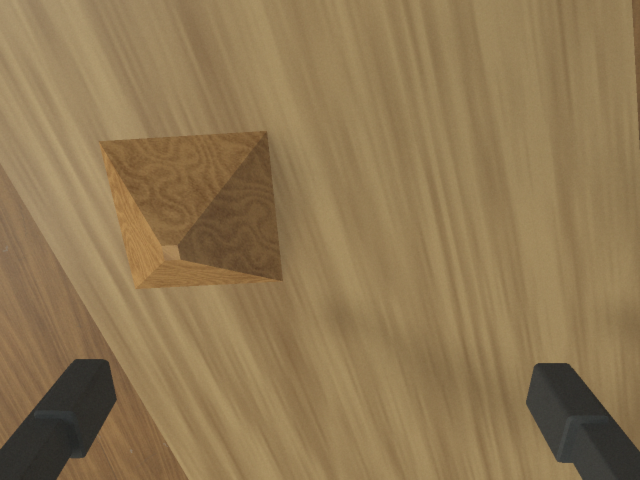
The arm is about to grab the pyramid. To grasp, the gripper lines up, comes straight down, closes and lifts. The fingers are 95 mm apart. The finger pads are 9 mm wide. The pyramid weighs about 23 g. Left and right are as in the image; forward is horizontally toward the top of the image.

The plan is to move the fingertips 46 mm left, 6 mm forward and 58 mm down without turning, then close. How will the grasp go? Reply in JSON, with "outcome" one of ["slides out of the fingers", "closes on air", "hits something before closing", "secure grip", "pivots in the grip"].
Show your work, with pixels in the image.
Open fingertips: (43, 250) and (327, 252)
Their height above the table: 18 mm
Way in: clear.
The fingers overlap it by 14 mm from their tips.
They meet a corner or a slope.
That's too steep for friction to hold.
Answer: {"outcome": "slides out of the fingers"}

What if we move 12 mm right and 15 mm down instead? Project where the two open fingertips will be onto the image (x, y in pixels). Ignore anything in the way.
(182, 340) and (550, 343)

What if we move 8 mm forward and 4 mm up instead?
(99, 364) and (542, 368)

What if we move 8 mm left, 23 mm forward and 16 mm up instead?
(9, 335) and (539, 340)
